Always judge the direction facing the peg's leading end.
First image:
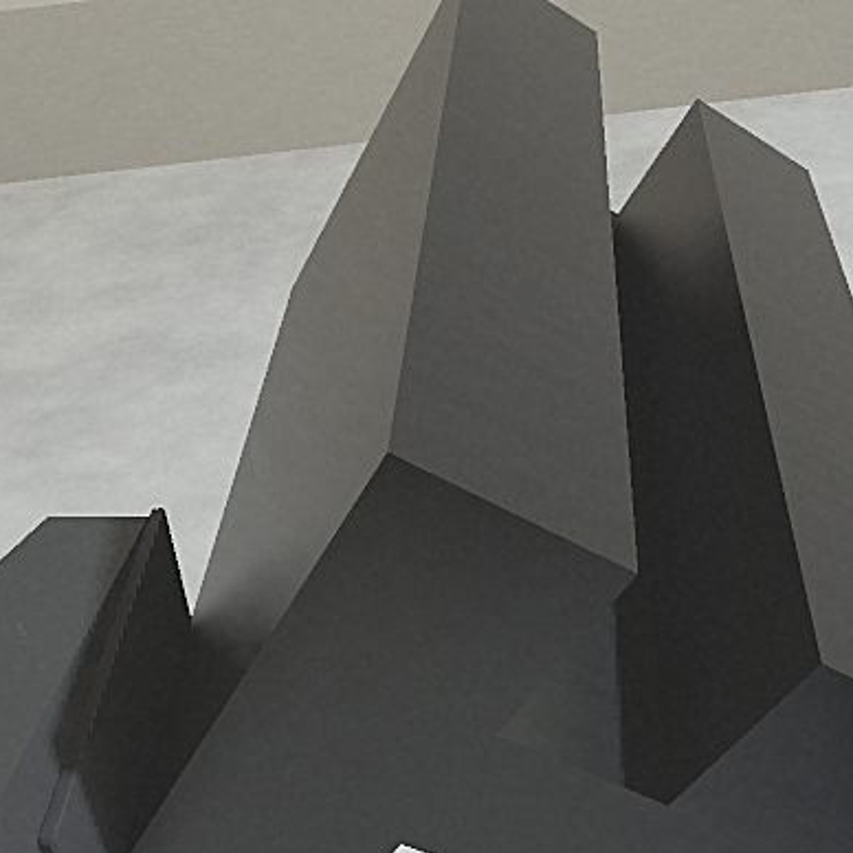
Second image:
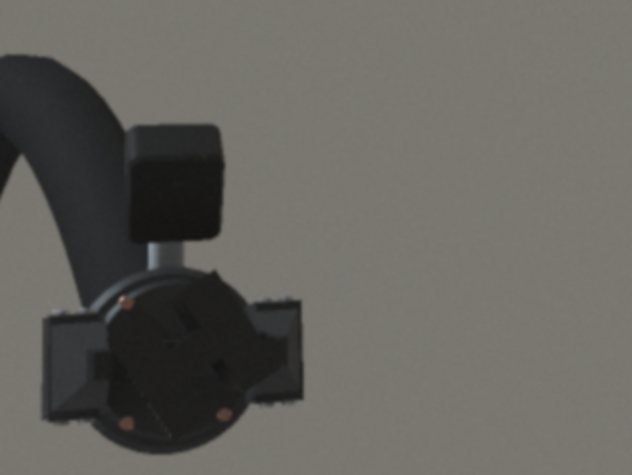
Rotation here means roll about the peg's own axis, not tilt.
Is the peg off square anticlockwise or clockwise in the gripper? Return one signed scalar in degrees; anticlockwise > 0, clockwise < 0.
31
